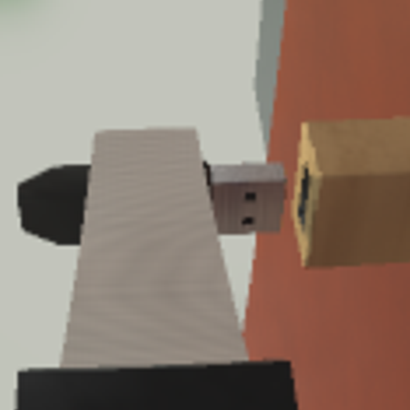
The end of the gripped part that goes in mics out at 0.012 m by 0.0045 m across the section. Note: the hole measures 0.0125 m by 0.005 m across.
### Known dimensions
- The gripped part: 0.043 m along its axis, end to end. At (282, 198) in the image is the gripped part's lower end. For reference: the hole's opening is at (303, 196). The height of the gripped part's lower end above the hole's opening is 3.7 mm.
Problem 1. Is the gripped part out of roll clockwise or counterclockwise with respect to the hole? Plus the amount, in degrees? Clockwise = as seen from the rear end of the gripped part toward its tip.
0°
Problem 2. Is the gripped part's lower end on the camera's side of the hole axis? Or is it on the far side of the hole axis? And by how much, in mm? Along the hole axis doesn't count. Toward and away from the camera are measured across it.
Can't tell exactly from this view: somewhere between 9 mm to the camera's side and 4 mm to the far side. I'd look again from closer, or from another side.
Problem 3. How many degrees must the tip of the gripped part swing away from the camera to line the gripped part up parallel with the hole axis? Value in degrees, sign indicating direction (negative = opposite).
0
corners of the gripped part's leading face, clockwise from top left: (283, 161), (287, 180), (280, 233), (277, 214)
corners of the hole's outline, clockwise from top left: (304, 157), (310, 179), (302, 234), (297, 212)
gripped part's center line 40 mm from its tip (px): (36, 207)
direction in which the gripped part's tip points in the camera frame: [1.00, -0.04, 0.00]
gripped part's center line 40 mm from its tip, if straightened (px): (36, 209)
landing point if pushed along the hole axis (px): (303, 196)
